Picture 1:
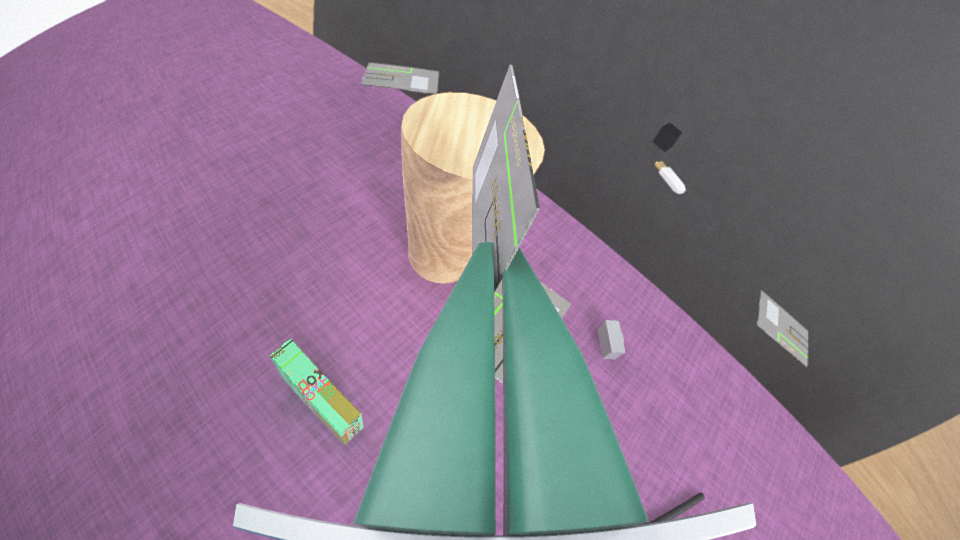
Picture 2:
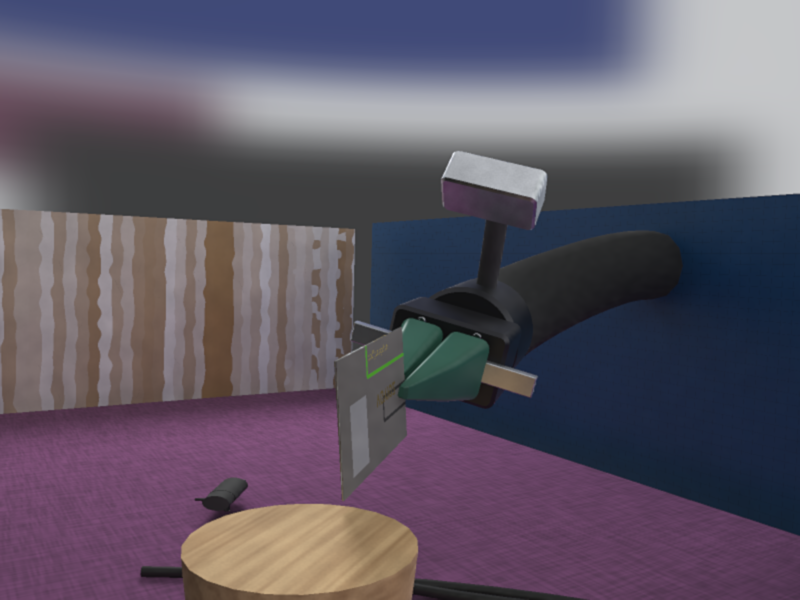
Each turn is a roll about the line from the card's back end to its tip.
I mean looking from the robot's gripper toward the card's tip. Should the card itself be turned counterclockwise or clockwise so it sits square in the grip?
counterclockwise

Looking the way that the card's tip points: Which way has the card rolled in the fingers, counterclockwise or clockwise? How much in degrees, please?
16° clockwise
